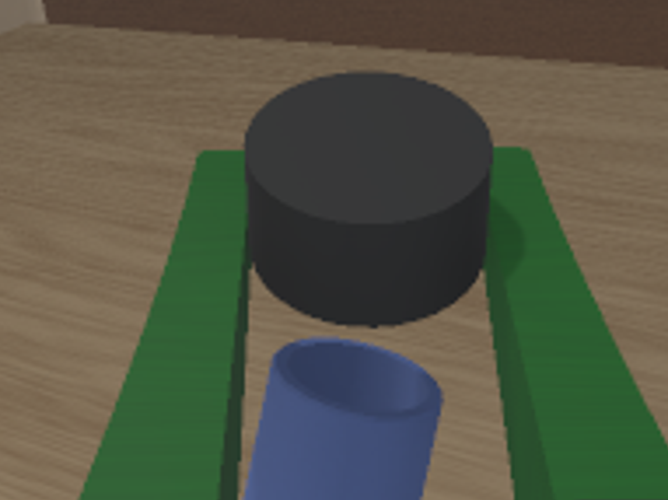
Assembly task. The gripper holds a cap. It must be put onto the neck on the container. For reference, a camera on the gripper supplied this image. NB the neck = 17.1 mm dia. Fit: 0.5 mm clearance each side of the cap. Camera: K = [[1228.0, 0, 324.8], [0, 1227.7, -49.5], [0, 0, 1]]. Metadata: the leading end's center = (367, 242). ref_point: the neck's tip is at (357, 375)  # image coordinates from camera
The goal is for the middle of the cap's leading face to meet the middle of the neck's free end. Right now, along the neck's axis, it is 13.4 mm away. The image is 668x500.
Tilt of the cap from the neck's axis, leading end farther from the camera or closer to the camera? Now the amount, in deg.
farther, 24°
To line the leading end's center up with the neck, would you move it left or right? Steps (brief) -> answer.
Leading end at (367, 242), neck at (357, 375)
Gap along the axis ≈ 13.4 mm
Pushed straight on, it lands at (339, 374)
Its miss has a component of 18.2 px left
Scale that way ≈ 10.35 px/mm
Offset = 18.2 / 10.35 = 1.8 mm
=> right
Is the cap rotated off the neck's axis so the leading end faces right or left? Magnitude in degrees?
right, 8°
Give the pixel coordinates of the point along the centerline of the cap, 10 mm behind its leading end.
(367, 158)
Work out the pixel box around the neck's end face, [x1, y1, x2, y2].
[272, 336, 443, 419]
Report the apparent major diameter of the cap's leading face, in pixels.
236 px
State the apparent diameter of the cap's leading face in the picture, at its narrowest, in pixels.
161 px
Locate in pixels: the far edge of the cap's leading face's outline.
(376, 168)
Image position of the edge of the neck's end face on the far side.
(364, 341)
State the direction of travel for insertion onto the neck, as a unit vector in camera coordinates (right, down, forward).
[-0.20, 0.98, 0.09]
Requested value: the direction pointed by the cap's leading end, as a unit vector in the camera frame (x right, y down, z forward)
[0.01, 0.88, 0.48]
